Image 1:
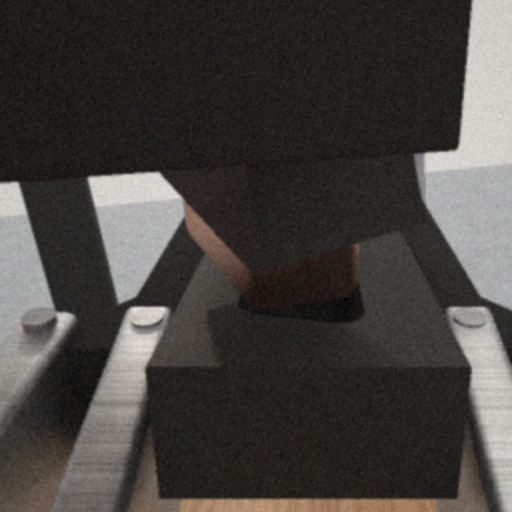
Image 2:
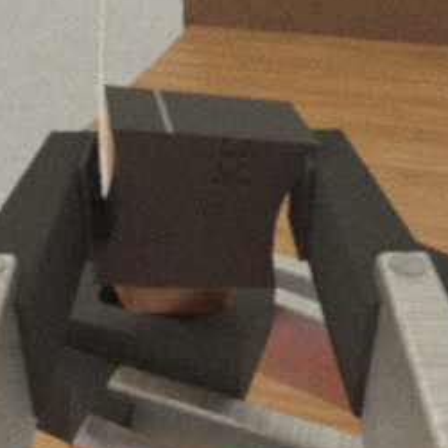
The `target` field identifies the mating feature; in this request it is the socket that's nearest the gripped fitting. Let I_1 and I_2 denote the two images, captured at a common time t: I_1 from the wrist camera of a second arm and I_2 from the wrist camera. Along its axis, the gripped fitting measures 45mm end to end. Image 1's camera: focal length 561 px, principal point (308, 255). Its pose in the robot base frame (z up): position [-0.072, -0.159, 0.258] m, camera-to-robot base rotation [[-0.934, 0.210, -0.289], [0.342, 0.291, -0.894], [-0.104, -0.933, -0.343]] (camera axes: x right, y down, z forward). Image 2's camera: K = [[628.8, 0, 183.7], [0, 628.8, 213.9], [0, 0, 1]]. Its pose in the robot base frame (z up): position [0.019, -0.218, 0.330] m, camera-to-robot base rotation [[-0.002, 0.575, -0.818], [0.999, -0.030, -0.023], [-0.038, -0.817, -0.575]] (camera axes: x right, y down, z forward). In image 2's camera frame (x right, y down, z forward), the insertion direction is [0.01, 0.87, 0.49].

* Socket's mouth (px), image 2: (157, 294)
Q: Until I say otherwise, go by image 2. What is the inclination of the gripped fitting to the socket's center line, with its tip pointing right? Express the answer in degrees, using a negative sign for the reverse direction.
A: -10.0
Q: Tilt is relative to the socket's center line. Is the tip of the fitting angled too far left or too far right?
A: Too far left
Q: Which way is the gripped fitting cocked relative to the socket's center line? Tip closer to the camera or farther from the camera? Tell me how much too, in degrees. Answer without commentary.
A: Farther, 3.9 degrees
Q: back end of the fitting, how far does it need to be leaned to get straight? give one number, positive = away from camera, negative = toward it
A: +3.9°
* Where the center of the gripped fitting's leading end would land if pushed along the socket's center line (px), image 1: (259, 289)
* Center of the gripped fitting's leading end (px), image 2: (172, 295)
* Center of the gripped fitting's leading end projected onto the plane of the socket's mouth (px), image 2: (172, 312)
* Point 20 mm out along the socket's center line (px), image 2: (154, 221)
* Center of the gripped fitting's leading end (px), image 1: (258, 255)
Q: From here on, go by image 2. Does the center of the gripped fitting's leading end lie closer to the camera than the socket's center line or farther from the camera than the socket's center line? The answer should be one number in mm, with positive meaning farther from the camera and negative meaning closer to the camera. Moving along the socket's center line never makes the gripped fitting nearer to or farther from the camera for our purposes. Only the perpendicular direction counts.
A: -7
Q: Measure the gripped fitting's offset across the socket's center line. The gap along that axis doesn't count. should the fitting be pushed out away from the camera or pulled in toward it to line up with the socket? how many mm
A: pushed out away from the camera, 7 mm
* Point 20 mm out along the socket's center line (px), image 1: (300, 125)
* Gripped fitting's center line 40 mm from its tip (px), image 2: (204, 135)
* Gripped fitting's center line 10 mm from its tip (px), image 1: (255, 180)
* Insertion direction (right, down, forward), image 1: [0.00, 0.94, 0.33]
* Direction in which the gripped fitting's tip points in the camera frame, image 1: [-0.01, 0.86, 0.50]
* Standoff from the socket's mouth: 5 mm
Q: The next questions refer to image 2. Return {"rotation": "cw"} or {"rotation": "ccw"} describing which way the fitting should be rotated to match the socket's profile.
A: {"rotation": "cw"}
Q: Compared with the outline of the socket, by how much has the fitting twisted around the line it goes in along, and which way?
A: Anticlockwise, 30.3°.
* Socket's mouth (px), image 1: (301, 272)
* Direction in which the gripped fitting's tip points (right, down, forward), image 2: [-0.16, 0.83, 0.53]
